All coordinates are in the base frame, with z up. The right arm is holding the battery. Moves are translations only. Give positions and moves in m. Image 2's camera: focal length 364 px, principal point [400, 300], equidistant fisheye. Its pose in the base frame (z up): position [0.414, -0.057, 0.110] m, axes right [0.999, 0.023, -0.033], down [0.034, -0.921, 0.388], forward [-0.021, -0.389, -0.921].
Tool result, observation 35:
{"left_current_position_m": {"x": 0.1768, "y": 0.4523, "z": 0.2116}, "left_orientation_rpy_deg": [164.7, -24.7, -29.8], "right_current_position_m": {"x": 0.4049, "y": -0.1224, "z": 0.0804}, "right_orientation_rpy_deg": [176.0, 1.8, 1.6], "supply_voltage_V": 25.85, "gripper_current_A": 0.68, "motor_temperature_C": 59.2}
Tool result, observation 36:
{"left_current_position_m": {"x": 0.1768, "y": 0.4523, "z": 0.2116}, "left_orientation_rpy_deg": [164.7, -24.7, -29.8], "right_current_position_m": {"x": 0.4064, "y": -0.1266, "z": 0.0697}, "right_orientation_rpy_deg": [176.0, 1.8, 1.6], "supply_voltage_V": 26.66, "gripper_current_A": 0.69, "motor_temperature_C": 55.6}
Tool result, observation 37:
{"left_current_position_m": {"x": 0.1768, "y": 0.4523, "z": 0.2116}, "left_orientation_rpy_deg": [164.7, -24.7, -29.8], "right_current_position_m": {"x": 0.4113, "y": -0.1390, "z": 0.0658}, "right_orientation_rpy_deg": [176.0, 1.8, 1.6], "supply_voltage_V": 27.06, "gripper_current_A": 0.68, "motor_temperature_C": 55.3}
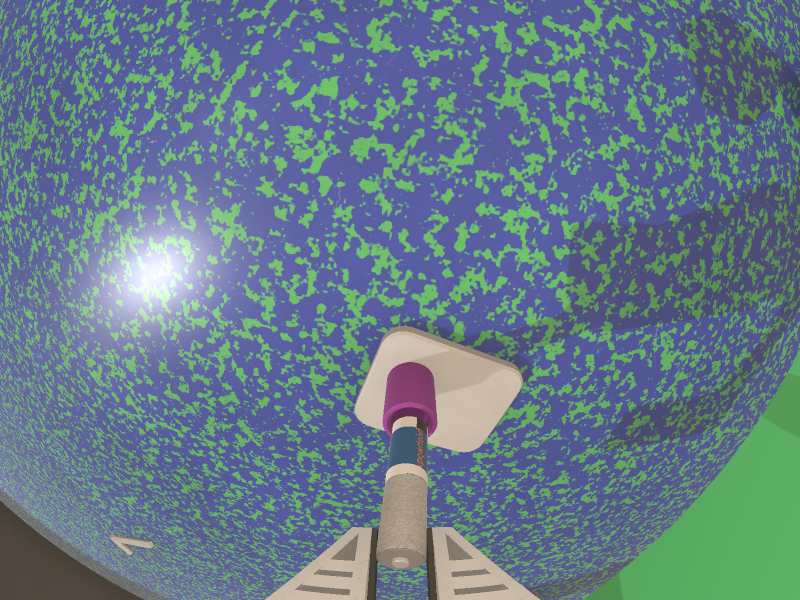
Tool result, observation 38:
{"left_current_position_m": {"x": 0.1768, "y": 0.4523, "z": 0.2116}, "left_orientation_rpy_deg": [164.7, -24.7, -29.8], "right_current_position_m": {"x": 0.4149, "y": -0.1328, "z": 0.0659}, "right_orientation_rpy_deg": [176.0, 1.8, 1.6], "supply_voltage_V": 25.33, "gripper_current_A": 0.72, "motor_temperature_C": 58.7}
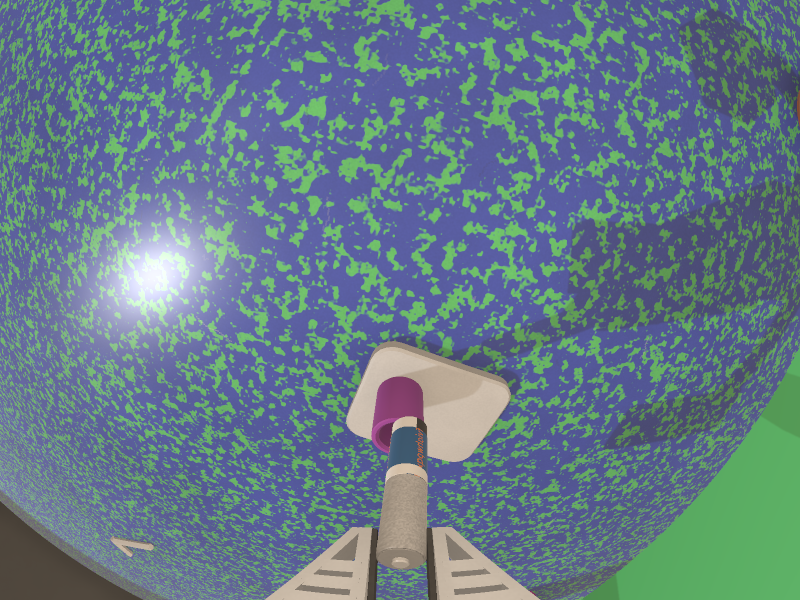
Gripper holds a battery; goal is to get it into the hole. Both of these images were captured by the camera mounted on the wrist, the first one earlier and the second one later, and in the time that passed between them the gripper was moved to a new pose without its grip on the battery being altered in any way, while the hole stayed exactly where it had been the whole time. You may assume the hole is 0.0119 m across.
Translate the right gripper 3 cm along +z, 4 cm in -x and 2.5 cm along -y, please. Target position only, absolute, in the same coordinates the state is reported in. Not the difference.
{"x": 0.3749, "y": -0.1578, "z": 0.0959}
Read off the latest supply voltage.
25.33 V
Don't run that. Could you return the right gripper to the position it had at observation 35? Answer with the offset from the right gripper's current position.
{"x": -0.0100, "y": 0.0104, "z": 0.0145}
